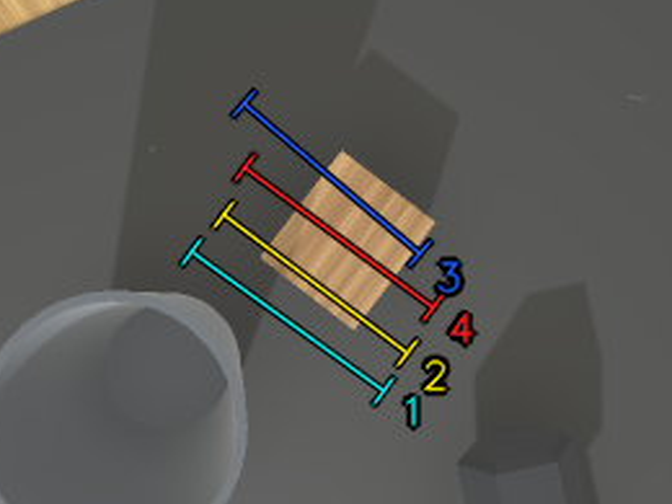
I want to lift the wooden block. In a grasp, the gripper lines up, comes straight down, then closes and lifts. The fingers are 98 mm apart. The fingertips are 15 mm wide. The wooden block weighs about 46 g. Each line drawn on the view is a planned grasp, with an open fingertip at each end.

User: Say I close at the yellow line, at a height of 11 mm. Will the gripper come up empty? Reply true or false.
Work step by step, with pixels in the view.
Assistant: Open fingertips: [223, 214] and [407, 353]
Way in: clear.
The fingers overlap it by 18 mm from their tips.
Width at the pads: 47 mm
Once gripped, the pads press on it head-on.
Weight: about 46 g
Center of mass: [347, 237], 25 mm horizontally from the middle of where it's gripped
The pads can hold that.
Answer: false
